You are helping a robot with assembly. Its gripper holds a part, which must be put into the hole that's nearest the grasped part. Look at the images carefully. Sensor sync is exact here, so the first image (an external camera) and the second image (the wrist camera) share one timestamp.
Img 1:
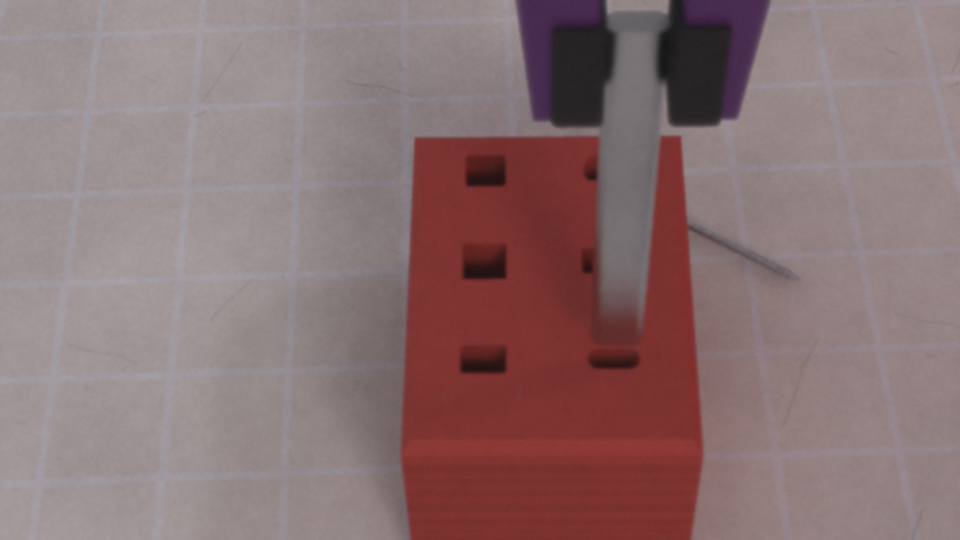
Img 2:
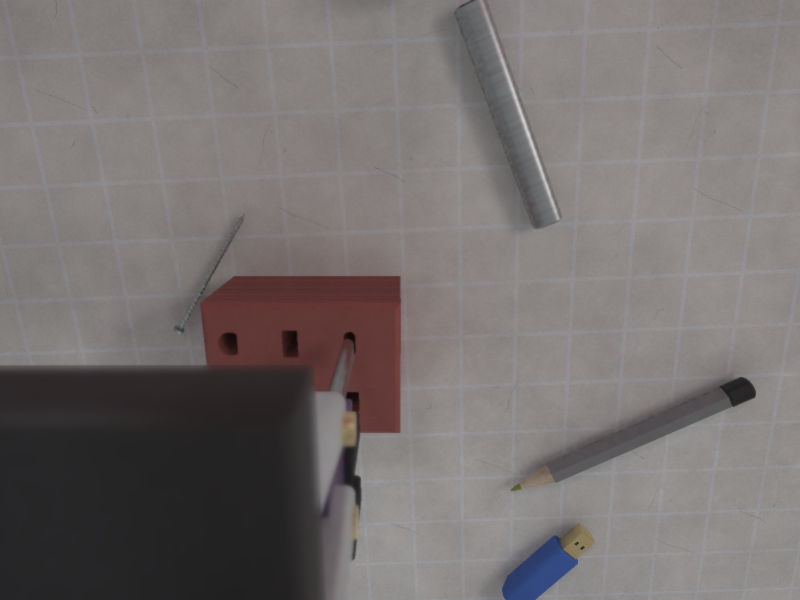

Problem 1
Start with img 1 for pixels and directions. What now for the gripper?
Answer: It's lined up and straight, so guide it straight in.
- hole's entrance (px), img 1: [613, 358]
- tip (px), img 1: [615, 335]
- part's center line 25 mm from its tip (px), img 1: [622, 238]
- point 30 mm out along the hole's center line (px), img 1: [621, 245]
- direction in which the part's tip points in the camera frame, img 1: [0.02, 0.59, 0.81]
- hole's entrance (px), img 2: [349, 343]
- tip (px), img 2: [347, 351]
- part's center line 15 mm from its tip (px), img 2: [342, 370]
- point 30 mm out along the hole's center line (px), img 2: [339, 383]
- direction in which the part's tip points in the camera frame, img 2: [0.00, -0.28, 0.96]
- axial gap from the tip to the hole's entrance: 0.66 cm
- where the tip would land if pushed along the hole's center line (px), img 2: [349, 343]
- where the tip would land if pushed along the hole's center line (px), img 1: [614, 359]
